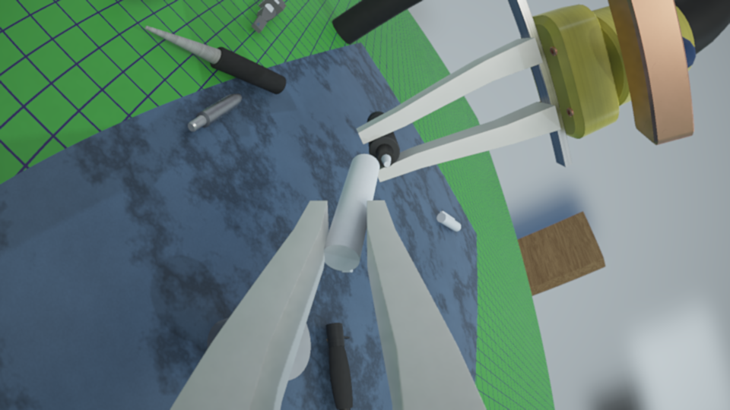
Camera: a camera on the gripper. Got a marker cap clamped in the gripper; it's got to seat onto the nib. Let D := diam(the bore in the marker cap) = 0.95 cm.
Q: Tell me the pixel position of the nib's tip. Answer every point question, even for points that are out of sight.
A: [387, 164]
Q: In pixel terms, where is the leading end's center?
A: [365, 165]
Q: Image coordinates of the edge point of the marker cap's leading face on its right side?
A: [379, 165]
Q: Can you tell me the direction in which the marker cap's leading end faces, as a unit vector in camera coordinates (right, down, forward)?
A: [0.14, -0.62, 0.77]
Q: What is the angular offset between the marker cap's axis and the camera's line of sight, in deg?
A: 34
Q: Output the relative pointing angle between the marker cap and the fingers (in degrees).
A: 18
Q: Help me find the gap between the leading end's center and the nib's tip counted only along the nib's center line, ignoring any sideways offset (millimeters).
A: 2.4
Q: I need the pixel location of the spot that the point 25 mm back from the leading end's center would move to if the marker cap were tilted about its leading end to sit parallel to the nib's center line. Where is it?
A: [365, 185]
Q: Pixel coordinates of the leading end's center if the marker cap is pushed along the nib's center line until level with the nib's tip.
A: [365, 164]
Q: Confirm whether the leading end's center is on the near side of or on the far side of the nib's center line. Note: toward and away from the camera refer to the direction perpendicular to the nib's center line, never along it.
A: Near side
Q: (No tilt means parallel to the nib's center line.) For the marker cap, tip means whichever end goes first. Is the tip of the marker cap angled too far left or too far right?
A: Too far right
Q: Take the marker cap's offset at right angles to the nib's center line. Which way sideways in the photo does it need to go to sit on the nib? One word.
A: right
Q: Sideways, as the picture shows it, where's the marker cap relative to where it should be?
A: Too far left
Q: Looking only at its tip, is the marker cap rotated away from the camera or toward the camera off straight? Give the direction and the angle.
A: Toward the camera, 15°
